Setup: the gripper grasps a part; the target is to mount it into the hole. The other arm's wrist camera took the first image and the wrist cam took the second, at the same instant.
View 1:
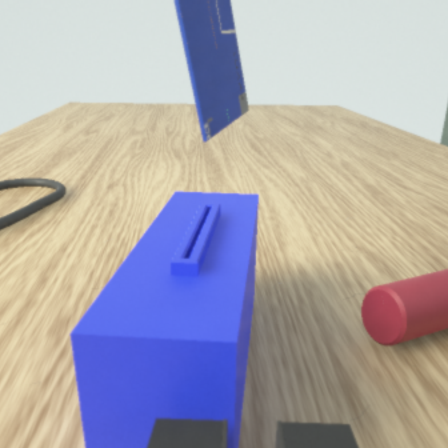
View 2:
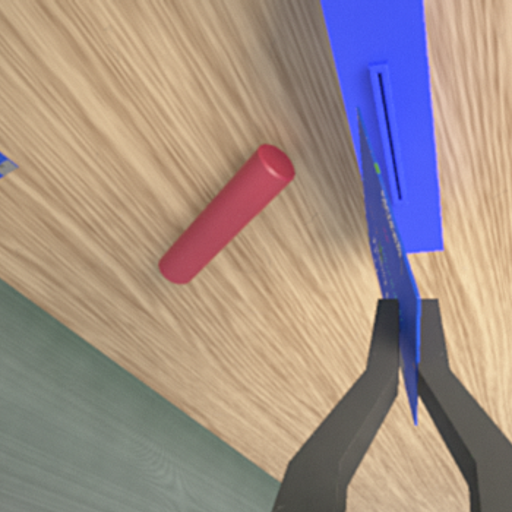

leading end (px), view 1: (229, 124)
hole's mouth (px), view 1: (199, 227)
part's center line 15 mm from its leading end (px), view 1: (217, 59)
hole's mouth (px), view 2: (390, 144)
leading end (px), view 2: (363, 181)
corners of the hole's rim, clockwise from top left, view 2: (377, 77), (381, 76), (401, 198), (398, 199)
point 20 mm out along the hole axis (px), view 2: (389, 173)
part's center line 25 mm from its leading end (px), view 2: (375, 223)
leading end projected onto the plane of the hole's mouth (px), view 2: (367, 139)
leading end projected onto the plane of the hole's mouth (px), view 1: (227, 232)
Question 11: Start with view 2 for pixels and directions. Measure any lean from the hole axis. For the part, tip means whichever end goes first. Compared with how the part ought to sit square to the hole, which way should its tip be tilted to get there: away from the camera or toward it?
Toward it
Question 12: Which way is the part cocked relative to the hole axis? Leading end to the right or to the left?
left
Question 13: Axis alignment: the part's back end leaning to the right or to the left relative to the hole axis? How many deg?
12 degrees right
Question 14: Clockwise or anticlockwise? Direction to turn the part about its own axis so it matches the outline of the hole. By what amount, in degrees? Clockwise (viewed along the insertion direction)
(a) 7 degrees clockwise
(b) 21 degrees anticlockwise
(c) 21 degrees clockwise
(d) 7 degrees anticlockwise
d
